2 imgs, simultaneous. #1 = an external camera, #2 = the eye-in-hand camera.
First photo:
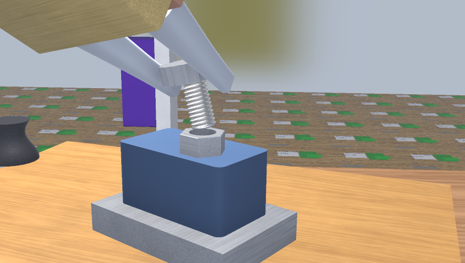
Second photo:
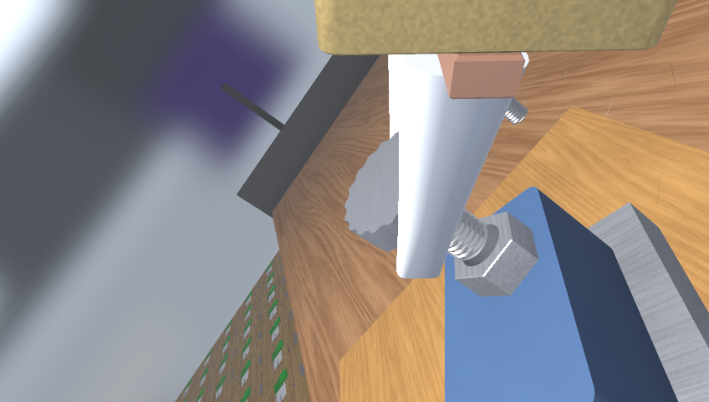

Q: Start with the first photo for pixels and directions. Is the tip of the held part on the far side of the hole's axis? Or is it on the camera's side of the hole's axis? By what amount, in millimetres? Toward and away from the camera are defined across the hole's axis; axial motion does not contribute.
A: Far side, 0.7 mm
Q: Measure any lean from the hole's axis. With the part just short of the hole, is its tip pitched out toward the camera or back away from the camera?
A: Out toward the camera
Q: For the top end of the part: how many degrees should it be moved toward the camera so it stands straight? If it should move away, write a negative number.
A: +2°
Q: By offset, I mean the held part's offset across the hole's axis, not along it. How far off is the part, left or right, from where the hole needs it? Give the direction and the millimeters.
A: 0.9 mm right
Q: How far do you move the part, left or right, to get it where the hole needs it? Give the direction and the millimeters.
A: 0.9 mm left
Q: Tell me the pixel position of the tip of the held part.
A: [204, 126]
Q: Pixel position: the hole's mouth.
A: [202, 132]
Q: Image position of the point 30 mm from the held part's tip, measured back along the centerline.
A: [193, 79]
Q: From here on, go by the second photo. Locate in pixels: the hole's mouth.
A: [480, 244]
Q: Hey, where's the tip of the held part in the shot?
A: [470, 241]
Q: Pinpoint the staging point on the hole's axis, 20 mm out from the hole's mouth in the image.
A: [437, 214]
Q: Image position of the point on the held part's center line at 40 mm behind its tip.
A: [390, 182]
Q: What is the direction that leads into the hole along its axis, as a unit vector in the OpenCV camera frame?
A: [0.80, 0.55, 0.26]
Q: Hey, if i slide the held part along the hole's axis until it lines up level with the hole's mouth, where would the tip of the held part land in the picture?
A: [477, 246]
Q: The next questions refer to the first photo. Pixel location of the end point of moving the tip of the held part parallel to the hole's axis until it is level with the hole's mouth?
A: [204, 131]
